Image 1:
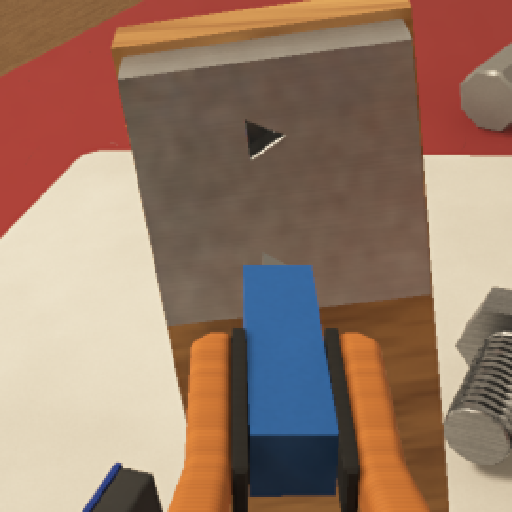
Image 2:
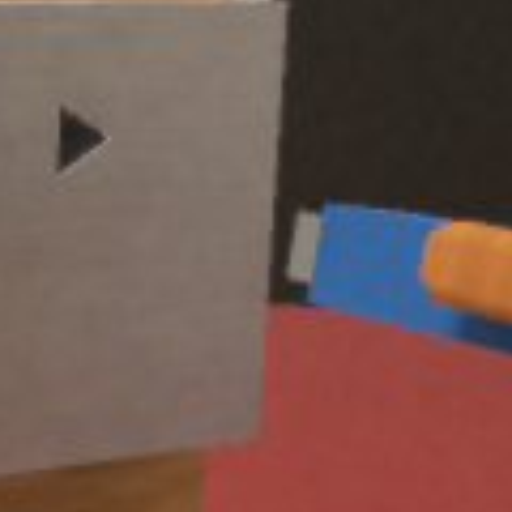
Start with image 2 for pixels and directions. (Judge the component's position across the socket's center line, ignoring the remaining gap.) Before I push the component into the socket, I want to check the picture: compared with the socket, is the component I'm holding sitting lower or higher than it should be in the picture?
lower
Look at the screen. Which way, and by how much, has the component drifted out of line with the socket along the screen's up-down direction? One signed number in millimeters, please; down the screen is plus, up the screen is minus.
+4 mm
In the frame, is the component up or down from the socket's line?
It's down from the line in the frame.
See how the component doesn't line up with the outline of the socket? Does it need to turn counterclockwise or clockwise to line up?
counterclockwise
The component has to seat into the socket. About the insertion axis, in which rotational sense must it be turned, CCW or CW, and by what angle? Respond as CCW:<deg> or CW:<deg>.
CCW:8.2
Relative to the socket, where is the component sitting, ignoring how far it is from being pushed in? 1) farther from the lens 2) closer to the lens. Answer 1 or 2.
1
